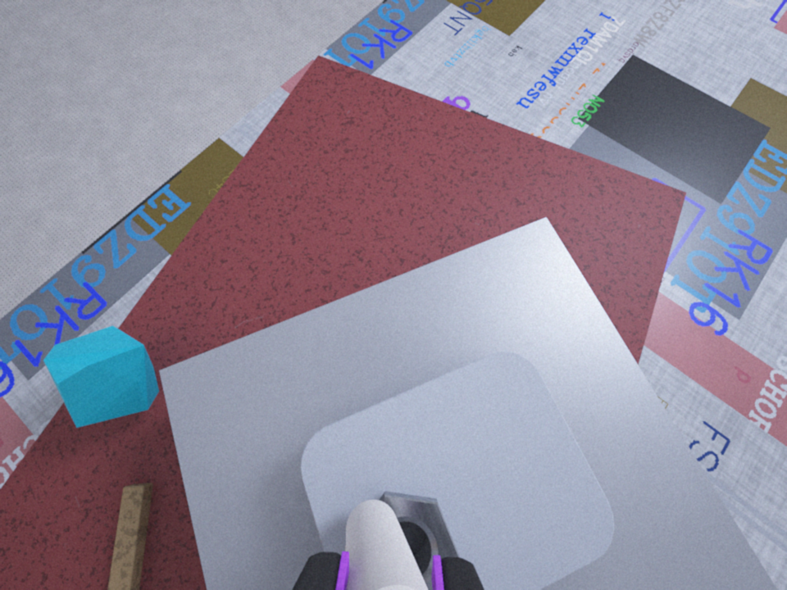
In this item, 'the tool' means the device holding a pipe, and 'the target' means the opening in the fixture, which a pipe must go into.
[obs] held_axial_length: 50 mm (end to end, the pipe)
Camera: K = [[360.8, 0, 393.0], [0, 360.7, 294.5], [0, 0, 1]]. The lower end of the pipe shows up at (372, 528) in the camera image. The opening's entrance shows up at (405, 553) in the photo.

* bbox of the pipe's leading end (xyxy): [346, 499, 397, 558]
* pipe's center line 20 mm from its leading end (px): (378, 558)
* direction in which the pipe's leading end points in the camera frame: [-0.12, 0.30, 0.95]
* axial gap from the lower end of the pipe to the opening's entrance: 3 mm
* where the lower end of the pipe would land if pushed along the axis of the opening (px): (372, 524)
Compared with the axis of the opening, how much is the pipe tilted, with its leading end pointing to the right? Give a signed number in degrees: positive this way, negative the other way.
-7
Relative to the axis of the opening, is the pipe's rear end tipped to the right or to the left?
right
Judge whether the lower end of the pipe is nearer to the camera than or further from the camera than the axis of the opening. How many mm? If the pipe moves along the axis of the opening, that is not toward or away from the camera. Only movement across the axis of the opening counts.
6 mm nearer
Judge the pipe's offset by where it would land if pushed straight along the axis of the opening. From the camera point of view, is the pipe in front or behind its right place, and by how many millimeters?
In front, 6 mm
